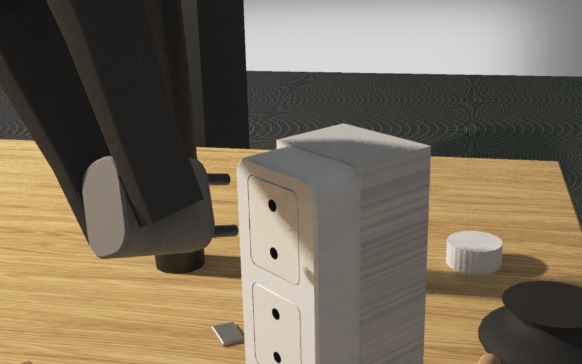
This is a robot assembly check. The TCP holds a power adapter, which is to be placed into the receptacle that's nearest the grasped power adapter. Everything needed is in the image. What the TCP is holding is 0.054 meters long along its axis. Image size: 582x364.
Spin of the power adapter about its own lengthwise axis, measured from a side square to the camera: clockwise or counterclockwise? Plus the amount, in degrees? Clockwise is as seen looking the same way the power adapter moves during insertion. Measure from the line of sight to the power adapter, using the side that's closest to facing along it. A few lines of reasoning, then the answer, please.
Across its tip, its midline runs from [226, 173] to [236, 236]
Square to the camera, that would run from [230, 173] to [232, 236]
So it's rolled about 11° counterclockwise
Final answer: counterclockwise, 11°
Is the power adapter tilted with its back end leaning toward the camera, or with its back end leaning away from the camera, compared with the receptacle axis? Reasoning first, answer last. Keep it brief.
If it were straight, the power adapter would be seen about 58° from end-on
It's seen about 49° from end-on
Its back end leans 58 - 49 = 9° toward the camera, so its tip points away from the camera
Final answer: toward
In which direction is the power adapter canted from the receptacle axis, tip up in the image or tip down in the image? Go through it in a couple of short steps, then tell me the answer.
Tip at [231, 204]
50 mm back along its center line: [113, 207]
If it were straight, that would be at [107, 241]
The difference has a component of 29.7 px up in the image
At about 3.09 px/mm, that's 29.7 / 3.09 = 9.6 mm
Its back end leans asin(9.6 / 50) = 11° that way, so its tip points down in the image
Final answer: down
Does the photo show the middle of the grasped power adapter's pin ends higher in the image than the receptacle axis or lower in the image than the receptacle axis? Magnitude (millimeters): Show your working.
Tip at [231, 204], receptacle at [273, 229]
Gap along the axis ≈ 11.6 mm
Pushed straight in, it lands at [256, 197]
Its miss has a component of 35.8 px up in the image
Scale that way ≈ 2.69 px/mm
Offset = 35.8 / 2.69 = 13.3 mm
Final answer: higher, 13.3 mm
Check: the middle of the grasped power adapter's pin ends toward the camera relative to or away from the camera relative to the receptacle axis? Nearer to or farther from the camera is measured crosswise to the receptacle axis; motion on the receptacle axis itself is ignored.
away
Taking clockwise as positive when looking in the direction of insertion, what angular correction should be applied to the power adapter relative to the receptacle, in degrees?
26°
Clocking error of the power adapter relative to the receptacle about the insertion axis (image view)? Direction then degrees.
CCW 26 deg
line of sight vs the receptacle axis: 55°
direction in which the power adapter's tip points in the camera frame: [0.71, 0.00, 0.71]
